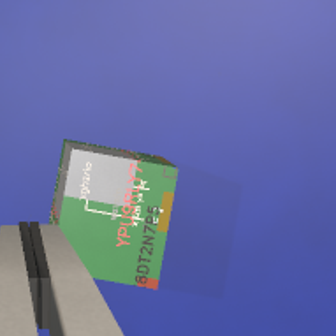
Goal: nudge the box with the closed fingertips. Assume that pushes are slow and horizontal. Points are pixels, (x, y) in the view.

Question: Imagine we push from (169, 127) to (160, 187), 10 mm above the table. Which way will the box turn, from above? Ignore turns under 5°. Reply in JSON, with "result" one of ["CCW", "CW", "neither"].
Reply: {"result": "CW"}
